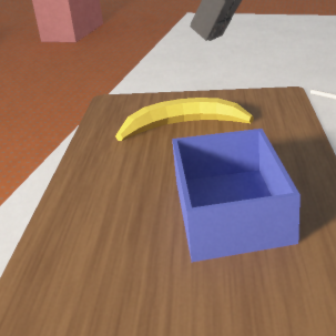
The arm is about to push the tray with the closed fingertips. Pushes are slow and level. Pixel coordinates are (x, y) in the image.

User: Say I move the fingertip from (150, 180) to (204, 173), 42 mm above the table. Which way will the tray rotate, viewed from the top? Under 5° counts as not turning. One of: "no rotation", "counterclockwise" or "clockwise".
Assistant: no rotation
